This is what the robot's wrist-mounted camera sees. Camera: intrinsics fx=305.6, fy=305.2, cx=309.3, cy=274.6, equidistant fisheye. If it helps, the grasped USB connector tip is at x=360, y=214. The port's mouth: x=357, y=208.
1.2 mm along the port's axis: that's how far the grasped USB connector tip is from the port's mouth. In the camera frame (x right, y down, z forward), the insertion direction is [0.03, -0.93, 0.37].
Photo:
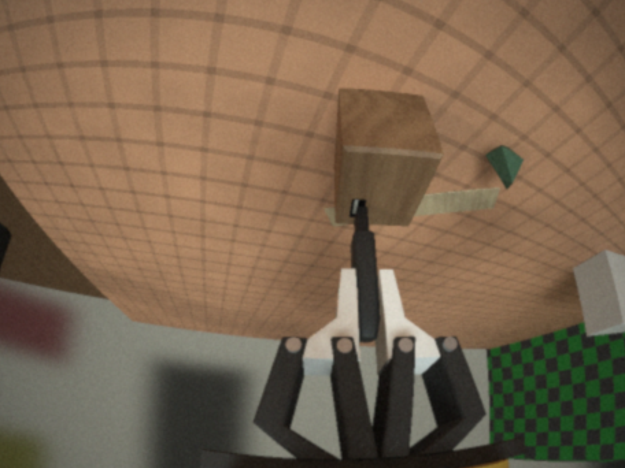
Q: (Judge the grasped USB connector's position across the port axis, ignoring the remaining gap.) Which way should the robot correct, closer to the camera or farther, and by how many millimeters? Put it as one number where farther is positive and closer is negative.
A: -2.6 mm
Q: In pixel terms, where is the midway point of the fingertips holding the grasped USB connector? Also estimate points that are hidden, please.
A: x=364, y=284
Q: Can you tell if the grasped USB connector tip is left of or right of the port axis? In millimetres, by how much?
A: 1.1 mm right
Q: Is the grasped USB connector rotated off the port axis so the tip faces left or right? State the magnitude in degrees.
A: 0°
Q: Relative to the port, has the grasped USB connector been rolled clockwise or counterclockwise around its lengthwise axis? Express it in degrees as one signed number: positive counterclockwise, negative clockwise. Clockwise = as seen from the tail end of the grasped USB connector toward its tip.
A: 0
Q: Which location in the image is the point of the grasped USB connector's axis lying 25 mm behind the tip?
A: x=363, y=268
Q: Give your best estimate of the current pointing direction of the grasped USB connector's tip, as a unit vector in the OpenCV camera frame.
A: [0.02, -0.93, 0.38]
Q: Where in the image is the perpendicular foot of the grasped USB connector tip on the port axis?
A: x=357, y=211
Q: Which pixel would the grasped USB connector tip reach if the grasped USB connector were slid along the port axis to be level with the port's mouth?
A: x=360, y=211
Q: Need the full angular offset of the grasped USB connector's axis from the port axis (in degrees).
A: 0
